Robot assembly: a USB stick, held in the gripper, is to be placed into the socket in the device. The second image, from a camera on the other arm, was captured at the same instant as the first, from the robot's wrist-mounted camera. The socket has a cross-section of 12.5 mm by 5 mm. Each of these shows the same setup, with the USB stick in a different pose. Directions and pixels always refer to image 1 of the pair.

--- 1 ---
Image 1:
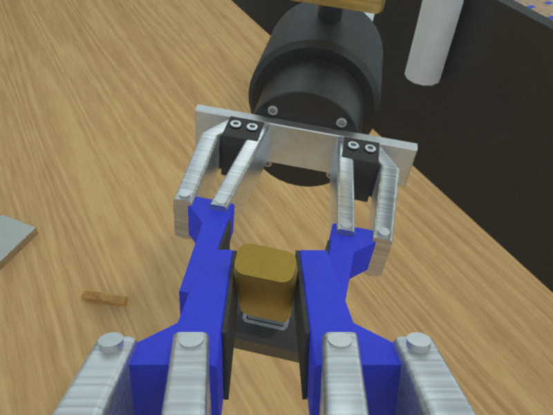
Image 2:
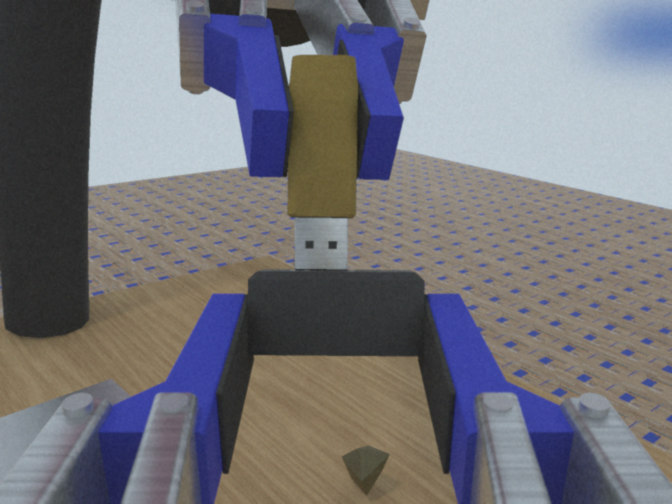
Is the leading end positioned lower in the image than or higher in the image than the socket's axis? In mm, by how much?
lower, 0.1 mm
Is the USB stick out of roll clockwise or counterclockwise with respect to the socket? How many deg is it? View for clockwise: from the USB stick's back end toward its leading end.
0 degrees
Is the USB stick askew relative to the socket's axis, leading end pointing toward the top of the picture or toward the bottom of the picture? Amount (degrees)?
0 degrees
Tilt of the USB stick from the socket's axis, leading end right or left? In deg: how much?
0 degrees
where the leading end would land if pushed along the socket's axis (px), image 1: [267, 315]

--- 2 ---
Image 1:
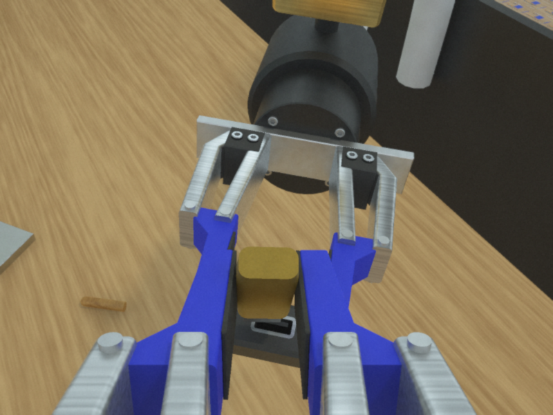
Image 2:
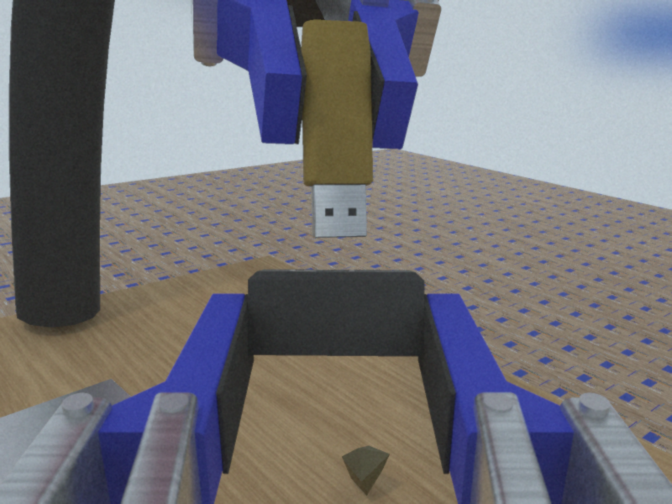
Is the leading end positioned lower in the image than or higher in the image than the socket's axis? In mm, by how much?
higher, 1.0 mm
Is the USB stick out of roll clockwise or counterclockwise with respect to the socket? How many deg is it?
counterclockwise, 11 degrees
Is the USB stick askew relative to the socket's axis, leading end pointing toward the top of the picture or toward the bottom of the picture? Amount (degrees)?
0 degrees
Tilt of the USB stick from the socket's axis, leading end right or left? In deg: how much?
left, 2 degrees
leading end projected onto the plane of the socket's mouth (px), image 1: [262, 321]
